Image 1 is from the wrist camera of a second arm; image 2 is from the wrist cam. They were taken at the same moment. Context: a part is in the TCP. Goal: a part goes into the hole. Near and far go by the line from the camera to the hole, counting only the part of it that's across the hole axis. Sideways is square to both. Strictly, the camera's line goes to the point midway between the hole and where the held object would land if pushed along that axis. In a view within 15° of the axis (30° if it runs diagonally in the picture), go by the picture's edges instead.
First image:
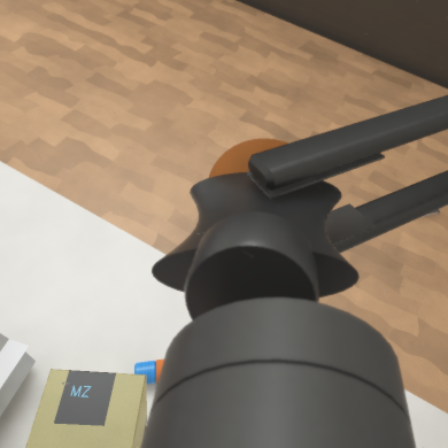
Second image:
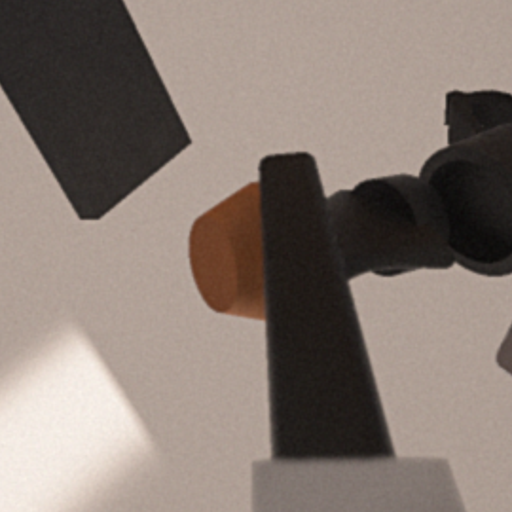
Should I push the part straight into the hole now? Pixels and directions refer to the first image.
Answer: Not yet. Tilt the part's tail end 11° to the near side, pivoting on its leading end. Move the part 6 mm right. Then push it straight in.
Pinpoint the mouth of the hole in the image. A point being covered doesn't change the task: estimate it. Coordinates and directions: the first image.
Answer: [281, 377]
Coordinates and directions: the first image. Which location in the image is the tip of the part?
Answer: [250, 302]
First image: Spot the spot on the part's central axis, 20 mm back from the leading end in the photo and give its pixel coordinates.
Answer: [258, 246]
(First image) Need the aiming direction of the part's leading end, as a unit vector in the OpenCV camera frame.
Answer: [-0.04, 0.32, -0.95]
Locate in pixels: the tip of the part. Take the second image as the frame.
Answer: [410, 220]
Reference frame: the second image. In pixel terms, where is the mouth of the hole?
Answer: [469, 212]
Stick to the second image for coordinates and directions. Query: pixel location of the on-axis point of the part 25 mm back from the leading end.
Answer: [340, 235]
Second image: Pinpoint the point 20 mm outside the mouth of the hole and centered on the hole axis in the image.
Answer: [417, 236]
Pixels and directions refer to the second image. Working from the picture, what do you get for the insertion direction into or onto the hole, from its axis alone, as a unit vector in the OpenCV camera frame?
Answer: [0.88, -0.31, 0.36]
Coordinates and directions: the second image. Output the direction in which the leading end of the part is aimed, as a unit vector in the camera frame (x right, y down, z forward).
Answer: [0.89, -0.13, 0.44]
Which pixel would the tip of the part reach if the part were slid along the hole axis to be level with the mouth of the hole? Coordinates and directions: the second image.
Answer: [450, 202]
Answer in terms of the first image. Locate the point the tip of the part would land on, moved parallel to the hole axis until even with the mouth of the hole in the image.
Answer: [242, 378]
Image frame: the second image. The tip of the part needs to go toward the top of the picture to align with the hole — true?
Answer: no
